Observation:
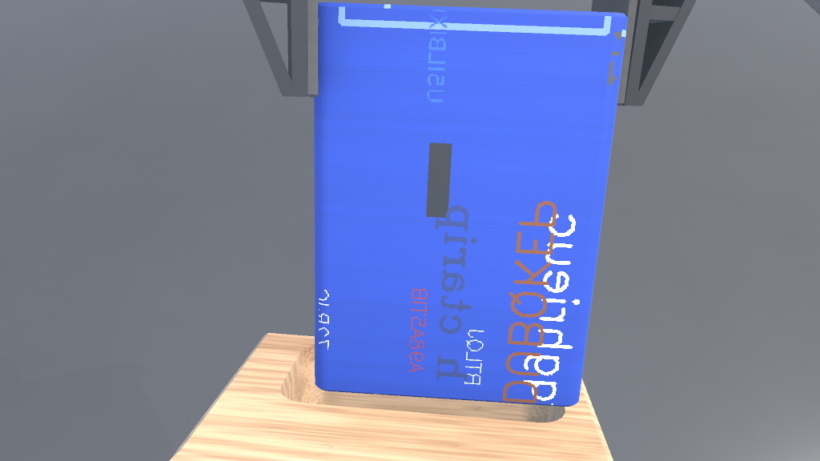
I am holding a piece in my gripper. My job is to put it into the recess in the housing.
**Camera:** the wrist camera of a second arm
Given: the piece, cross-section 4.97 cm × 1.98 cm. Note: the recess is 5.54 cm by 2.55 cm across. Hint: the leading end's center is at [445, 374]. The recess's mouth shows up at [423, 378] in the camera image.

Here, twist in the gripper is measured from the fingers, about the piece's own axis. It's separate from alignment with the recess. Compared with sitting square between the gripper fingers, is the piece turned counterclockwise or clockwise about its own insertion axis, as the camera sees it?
Clockwise

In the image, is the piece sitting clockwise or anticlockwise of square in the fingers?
clockwise

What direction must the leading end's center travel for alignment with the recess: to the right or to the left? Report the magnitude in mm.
left, 4.5 mm

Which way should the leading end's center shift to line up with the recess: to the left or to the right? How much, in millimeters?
left, 4.5 mm

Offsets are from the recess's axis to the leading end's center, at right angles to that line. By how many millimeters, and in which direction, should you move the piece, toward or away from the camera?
2.7 mm away from the camera

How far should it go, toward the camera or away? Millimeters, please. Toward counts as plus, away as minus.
-2.7 mm

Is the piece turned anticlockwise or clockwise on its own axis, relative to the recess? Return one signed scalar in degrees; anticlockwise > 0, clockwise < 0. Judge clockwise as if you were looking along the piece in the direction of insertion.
2

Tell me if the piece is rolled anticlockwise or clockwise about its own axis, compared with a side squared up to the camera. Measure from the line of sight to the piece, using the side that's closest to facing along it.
anticlockwise
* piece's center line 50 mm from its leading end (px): [460, 121]
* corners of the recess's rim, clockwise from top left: [307, 341], [550, 359], [570, 425], [272, 400]
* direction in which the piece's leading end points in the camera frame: [-0.04, 0.96, 0.26]
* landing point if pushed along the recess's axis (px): [444, 386]
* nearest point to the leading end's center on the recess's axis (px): [423, 366]
